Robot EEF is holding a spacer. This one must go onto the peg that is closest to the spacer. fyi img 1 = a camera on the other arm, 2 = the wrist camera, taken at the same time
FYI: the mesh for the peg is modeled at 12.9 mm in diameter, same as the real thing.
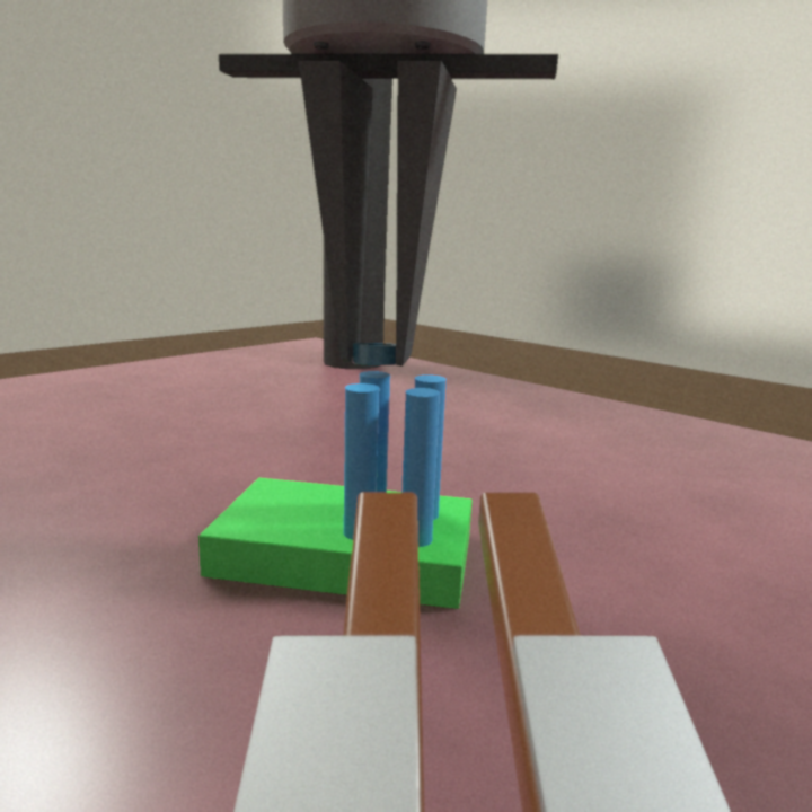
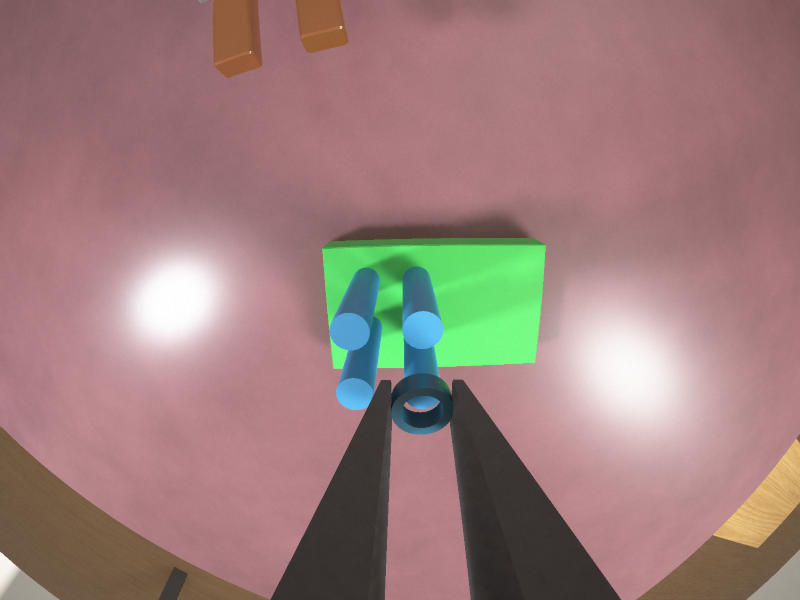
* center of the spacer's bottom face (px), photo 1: [376, 363]
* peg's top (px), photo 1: [374, 374]
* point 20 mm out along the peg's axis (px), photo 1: [376, 326]
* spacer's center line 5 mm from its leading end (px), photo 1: [376, 351]
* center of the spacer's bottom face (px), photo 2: [421, 396]
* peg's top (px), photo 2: [423, 393]
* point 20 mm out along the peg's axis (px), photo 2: [426, 428]
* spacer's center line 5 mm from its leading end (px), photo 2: [422, 406]
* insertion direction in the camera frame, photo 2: [0.00, -0.32, 0.95]
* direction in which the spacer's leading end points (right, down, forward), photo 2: [-0.03, -0.42, 0.91]
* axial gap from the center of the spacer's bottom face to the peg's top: 5 mm
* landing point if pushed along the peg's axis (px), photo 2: [420, 388]
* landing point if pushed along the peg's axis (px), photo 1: [376, 375]
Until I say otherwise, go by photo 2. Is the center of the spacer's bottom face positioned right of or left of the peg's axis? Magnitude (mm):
1 mm left
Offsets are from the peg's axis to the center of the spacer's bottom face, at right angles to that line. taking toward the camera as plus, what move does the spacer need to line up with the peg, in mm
-2 mm
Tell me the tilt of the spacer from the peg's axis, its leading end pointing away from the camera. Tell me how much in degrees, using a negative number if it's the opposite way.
-7
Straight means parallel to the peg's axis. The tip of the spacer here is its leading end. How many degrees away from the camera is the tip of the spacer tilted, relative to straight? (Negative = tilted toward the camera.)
-7°
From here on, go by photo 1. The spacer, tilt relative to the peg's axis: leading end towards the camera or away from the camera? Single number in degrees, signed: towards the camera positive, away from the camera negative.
7
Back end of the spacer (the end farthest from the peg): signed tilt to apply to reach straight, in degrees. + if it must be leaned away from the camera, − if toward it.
-7°
